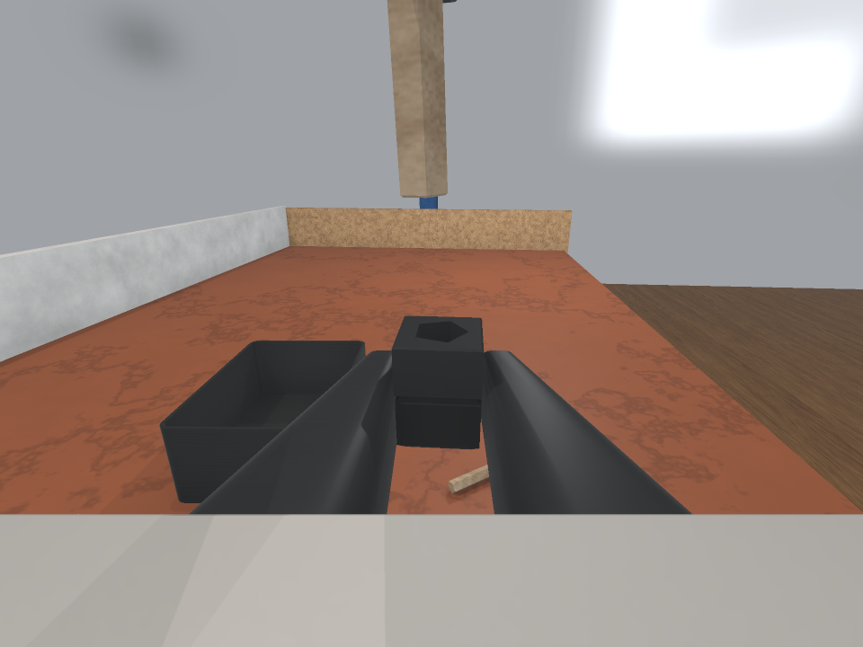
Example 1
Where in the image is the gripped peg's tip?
(423, 195)
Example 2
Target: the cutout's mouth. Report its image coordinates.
(440, 330)
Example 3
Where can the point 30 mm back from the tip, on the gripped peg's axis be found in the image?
(414, 15)
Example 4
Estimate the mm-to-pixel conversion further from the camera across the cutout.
2.0
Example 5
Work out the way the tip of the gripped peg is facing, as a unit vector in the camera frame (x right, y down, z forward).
[0.03, 0.92, 0.38]
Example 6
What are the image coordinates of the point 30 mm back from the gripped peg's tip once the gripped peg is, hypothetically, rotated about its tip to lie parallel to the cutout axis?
(420, 14)
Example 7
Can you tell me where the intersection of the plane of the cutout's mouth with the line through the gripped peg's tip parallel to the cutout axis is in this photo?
(424, 314)
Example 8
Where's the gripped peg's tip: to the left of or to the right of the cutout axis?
Left
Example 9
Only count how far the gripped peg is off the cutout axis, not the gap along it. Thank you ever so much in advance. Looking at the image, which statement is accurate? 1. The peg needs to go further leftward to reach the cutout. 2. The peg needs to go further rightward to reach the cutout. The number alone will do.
2
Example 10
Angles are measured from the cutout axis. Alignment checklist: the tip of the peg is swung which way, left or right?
right
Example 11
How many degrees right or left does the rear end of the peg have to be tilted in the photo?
2° right.
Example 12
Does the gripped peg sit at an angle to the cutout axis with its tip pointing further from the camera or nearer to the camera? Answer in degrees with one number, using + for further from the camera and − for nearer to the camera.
0
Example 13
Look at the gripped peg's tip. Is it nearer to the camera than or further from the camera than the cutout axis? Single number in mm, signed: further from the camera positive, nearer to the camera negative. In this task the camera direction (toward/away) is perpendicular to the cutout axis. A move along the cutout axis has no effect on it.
9
